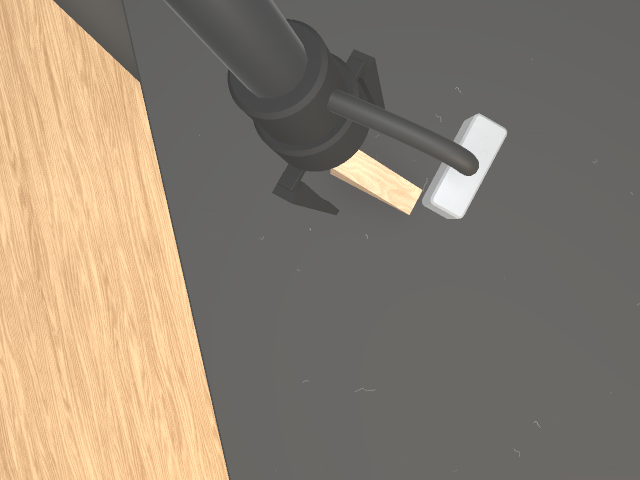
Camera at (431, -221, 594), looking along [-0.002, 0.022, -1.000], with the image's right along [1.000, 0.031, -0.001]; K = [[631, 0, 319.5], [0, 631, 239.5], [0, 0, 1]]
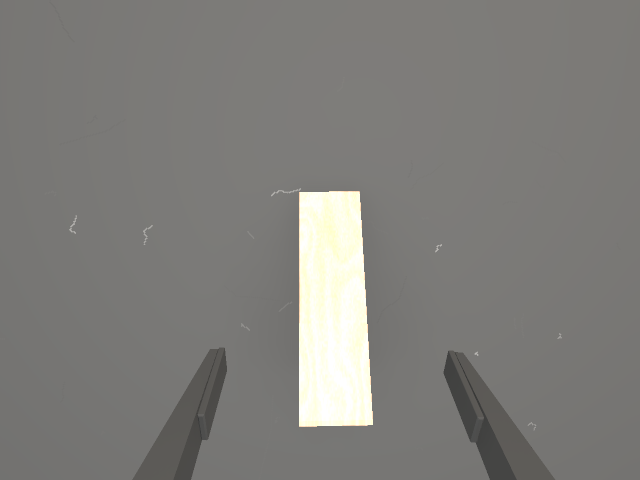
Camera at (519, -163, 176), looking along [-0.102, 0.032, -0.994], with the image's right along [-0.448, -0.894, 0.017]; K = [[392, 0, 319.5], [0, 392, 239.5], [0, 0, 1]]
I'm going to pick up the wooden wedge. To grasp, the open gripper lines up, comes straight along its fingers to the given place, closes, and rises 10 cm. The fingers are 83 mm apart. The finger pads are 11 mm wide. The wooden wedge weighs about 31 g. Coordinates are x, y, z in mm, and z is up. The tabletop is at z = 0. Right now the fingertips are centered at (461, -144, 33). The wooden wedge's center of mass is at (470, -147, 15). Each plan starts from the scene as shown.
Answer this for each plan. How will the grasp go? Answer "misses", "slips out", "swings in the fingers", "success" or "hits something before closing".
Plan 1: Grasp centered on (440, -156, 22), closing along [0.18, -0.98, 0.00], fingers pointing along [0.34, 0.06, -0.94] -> slips out
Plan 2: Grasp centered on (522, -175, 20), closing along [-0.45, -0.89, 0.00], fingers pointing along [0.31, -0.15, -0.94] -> misses
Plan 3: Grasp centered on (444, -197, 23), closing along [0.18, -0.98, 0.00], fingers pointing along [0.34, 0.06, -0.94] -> misses
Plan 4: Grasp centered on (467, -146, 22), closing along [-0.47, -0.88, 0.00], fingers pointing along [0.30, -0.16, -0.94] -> success
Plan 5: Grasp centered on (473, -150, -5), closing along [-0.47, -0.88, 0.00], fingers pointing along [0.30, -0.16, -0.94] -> hits something before closing
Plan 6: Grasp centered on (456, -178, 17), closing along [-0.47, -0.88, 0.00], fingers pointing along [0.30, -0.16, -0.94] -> hits something before closing
